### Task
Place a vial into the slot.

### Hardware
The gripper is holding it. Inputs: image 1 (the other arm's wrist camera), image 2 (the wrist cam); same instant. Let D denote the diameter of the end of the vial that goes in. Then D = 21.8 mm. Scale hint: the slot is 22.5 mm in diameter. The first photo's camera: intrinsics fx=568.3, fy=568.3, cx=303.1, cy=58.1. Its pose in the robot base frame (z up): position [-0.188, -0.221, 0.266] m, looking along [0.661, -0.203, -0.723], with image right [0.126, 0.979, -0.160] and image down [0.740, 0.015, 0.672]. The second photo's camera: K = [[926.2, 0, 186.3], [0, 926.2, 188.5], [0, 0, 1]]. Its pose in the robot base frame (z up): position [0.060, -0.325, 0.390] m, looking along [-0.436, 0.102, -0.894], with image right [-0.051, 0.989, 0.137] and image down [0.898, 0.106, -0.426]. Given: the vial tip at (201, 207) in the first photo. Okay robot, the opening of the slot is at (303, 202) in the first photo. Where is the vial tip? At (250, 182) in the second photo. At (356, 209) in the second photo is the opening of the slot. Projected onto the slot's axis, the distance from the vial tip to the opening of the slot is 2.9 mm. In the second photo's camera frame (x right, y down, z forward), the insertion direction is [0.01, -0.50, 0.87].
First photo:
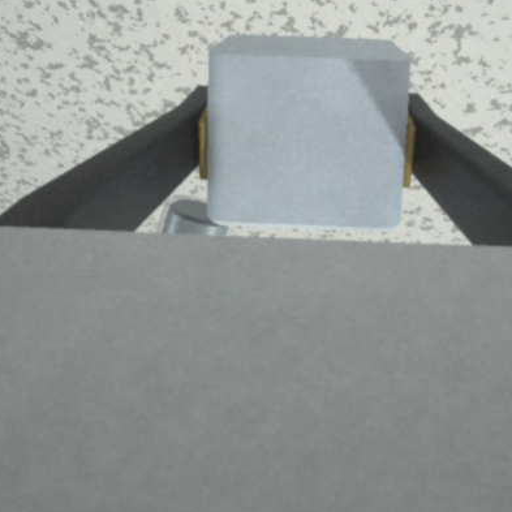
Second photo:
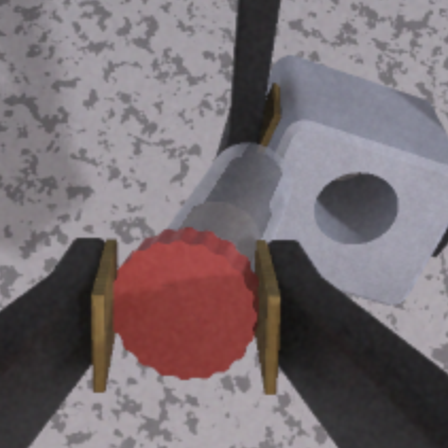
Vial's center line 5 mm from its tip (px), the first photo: (196, 223)
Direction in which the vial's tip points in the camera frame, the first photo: [0.30, -0.96, -0.02]
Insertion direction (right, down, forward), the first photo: [0.03, -0.99, -0.15]
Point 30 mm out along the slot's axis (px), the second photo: (374, 274)
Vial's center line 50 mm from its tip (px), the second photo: (213, 251)
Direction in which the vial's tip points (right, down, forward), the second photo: [0.22, -0.30, 0.93]
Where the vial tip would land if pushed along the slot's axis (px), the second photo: (250, 177)
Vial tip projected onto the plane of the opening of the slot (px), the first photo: (201, 198)

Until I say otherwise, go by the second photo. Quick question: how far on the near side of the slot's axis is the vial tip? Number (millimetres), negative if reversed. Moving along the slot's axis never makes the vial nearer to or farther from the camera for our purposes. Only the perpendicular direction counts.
16

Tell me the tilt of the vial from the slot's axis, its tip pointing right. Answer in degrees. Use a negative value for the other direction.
9

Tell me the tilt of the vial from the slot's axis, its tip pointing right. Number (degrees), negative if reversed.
9

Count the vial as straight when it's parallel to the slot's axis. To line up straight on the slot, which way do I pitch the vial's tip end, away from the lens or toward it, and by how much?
Toward the lens, 14°

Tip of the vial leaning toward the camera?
No

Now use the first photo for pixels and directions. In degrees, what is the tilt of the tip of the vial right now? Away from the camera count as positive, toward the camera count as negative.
+6°

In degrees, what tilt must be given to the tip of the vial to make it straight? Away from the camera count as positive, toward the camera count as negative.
-6°

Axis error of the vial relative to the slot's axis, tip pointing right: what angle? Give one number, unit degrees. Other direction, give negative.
16

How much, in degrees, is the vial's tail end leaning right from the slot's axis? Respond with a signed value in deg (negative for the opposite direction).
-16
